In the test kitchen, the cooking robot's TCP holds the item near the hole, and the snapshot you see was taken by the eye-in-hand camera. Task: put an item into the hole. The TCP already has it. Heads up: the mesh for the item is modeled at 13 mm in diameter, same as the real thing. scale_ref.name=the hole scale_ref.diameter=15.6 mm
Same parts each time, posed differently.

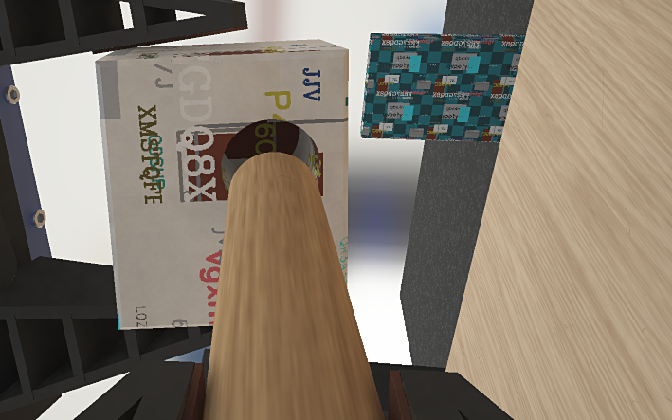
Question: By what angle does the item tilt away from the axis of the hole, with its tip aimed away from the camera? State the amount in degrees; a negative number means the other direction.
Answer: -2
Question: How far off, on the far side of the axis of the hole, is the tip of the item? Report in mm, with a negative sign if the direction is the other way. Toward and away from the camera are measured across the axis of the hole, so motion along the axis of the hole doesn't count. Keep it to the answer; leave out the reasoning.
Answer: +1.8

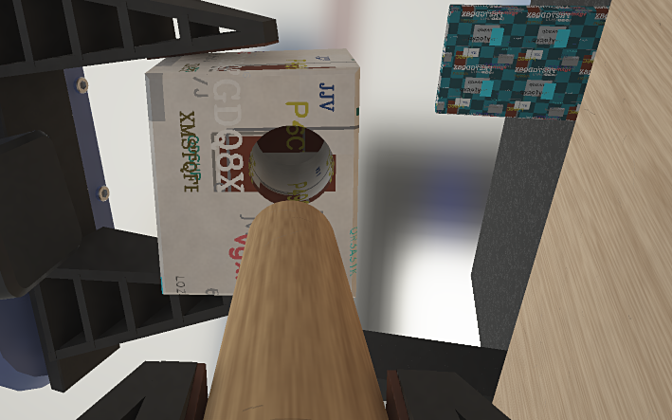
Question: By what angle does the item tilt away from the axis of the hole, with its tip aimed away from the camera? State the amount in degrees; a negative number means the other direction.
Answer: +9
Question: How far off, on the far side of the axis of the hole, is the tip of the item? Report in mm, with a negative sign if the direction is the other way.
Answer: +4.2

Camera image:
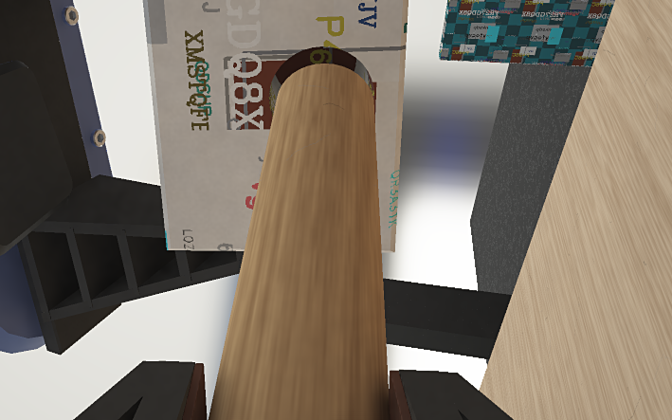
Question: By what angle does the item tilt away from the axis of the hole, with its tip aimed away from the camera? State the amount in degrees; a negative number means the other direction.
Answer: -12
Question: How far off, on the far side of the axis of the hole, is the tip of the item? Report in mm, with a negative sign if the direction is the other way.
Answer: -1.7

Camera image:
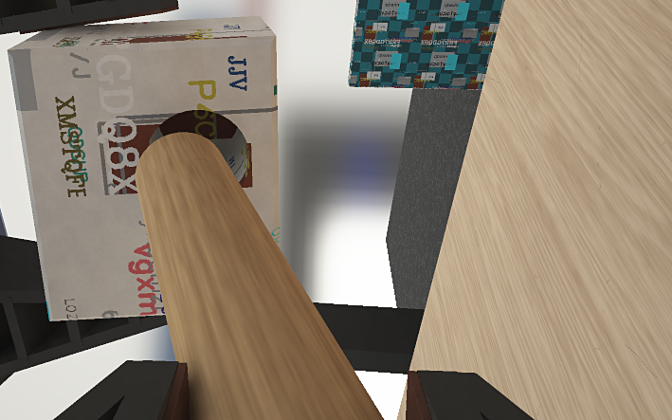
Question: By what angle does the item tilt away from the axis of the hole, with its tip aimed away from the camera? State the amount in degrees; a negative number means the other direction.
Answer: -2
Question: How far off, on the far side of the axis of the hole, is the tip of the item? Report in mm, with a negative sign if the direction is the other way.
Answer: +0.7

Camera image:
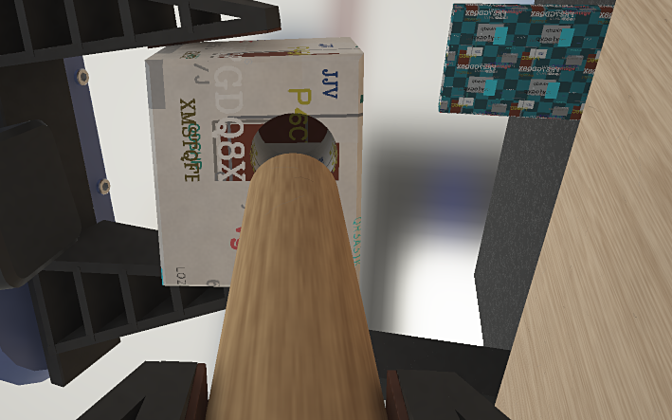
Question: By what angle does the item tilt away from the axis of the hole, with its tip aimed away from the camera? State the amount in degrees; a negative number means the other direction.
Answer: 0
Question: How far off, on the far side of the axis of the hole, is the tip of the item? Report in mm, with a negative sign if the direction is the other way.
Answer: -0.5

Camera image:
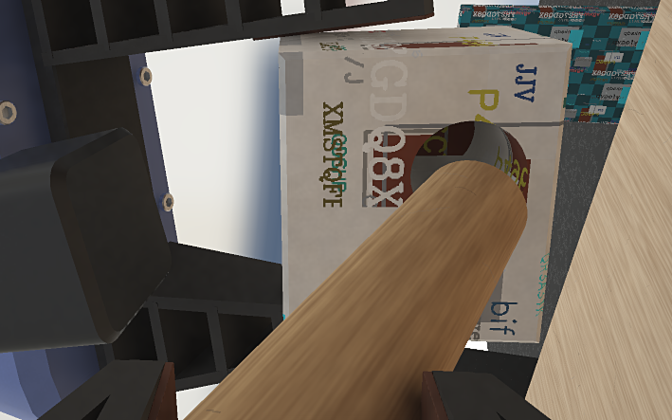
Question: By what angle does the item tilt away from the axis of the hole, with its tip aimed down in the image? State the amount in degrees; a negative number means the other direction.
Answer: -2
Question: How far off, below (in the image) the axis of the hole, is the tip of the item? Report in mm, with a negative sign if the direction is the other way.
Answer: +2.4

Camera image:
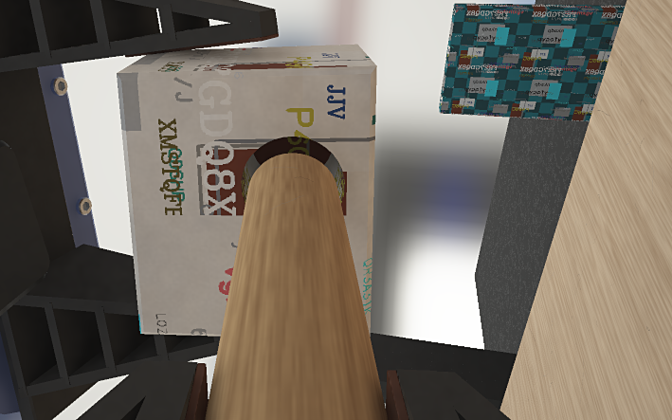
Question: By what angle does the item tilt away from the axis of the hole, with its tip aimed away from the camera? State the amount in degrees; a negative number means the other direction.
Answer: 0
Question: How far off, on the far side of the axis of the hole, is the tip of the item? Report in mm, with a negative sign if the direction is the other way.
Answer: 0.0

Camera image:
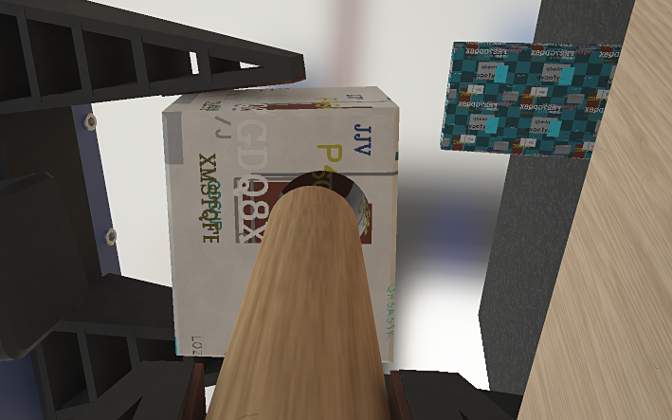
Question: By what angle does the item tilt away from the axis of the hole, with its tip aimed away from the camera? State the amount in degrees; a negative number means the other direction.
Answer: +3
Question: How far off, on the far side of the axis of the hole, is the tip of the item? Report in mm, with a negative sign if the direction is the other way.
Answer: -2.4
